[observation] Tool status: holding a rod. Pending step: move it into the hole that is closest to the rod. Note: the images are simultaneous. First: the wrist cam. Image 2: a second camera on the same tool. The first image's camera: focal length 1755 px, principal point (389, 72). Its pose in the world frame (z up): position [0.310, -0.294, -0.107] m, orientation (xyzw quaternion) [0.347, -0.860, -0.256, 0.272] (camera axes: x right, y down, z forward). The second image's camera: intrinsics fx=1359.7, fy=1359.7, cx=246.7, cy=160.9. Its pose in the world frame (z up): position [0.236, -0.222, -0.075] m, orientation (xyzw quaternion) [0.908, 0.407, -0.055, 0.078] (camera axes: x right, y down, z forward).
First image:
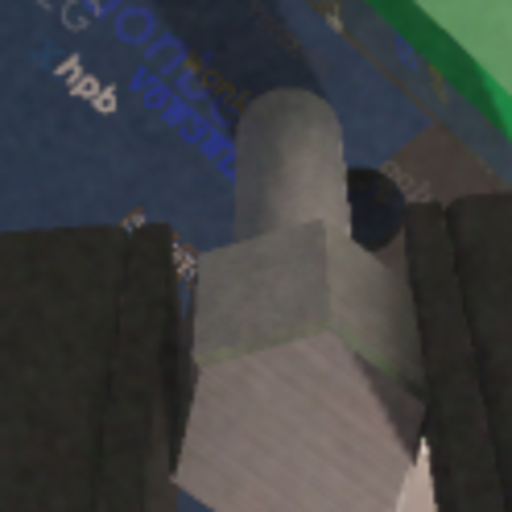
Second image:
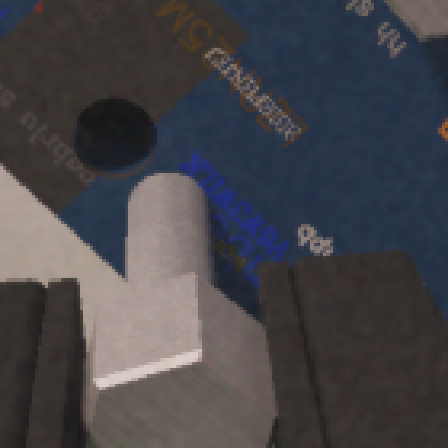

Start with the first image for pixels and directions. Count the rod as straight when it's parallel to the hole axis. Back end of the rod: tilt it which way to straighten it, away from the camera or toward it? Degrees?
Away from the camera, 4°
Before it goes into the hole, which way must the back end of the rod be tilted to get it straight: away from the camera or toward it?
The back end must be tilted 4° away from the camera.
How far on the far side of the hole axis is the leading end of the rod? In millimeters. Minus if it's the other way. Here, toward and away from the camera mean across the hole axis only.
-7.2
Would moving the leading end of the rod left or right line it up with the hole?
right
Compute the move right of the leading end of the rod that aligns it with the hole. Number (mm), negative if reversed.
4.3
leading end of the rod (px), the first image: (288, 135)
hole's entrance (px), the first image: (354, 211)
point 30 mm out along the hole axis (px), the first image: (384, 475)
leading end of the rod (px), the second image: (168, 209)
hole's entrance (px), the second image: (114, 138)
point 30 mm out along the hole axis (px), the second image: (100, 273)
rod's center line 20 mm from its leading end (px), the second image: (172, 315)
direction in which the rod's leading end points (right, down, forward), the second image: [-0.07, -0.39, 0.92]
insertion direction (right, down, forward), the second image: [-0.06, -0.33, 0.94]
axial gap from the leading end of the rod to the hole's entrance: 0.4 mm
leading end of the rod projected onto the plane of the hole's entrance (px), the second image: (168, 207)
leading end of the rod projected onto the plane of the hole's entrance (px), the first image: (288, 132)
